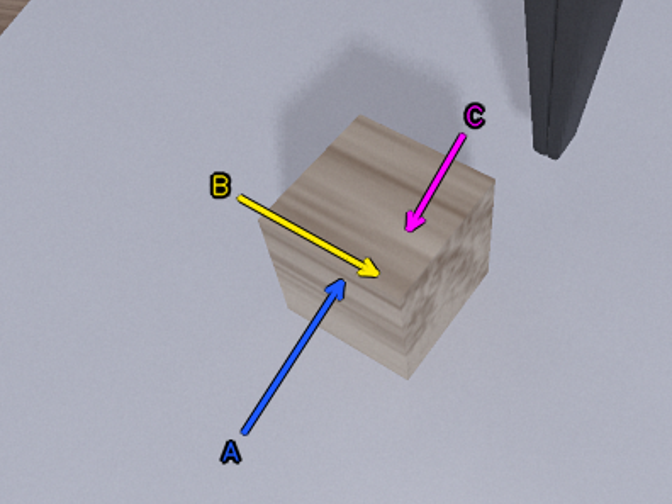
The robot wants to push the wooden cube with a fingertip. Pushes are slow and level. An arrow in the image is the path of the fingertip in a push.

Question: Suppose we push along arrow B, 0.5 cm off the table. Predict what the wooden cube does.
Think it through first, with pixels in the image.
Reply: The push goes from (240, 198) to (375, 273).
In the image, it goes mostly right.
The center of mass is at (384, 248). Projected to the push's height, it's at (388, 280).
The push's line passes through the center of mass.
Pushing right, through the center of mass, slides it with almost no turn.
Answer: It slides along with almost no turn.
